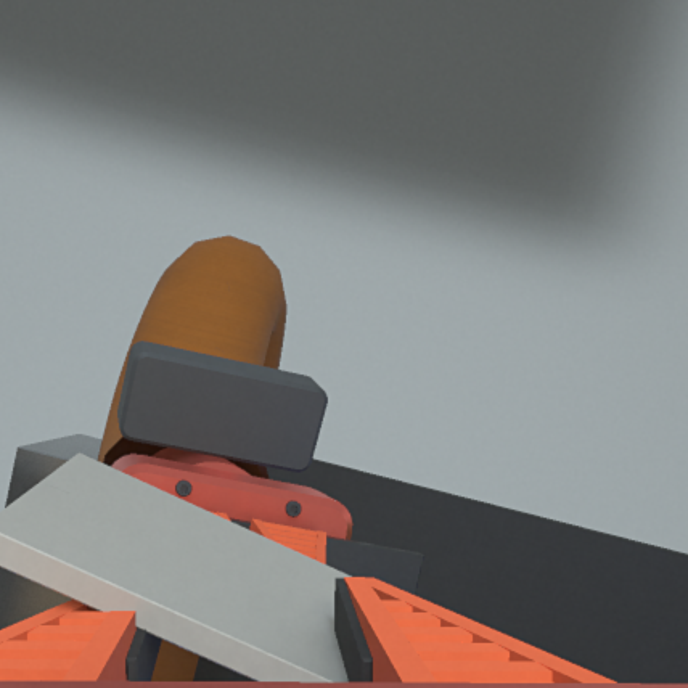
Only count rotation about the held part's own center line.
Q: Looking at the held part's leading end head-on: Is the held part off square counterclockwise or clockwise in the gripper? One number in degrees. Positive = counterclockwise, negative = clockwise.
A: 25
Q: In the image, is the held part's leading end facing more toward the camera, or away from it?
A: away
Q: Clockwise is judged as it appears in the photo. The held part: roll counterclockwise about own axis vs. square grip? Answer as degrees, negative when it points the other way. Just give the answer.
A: -25
